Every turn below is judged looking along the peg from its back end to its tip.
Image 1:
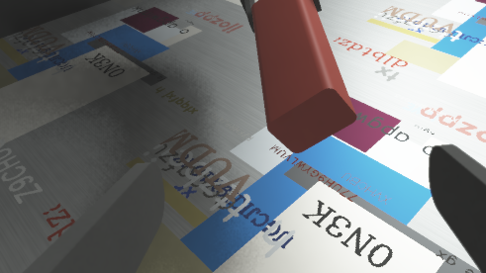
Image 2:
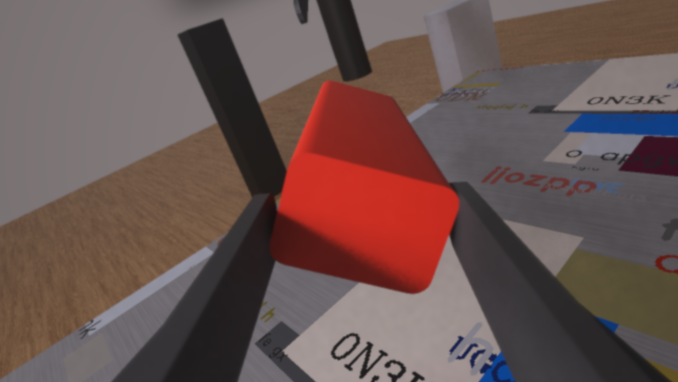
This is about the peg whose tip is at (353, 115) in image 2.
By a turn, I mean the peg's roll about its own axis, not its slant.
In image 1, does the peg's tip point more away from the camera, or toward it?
Toward
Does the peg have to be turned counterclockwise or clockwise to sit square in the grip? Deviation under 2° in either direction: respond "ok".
Counterclockwise
